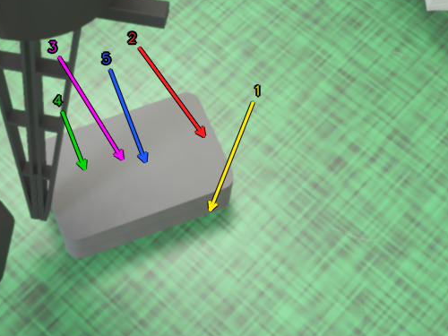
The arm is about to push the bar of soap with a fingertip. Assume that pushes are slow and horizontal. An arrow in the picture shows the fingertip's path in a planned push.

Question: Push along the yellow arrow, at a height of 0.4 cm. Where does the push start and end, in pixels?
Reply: From (252, 102) to (210, 209)

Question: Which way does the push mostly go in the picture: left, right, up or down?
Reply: down

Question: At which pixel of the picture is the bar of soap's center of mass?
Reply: (133, 174)

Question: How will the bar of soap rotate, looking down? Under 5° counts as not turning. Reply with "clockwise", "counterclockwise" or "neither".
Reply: clockwise
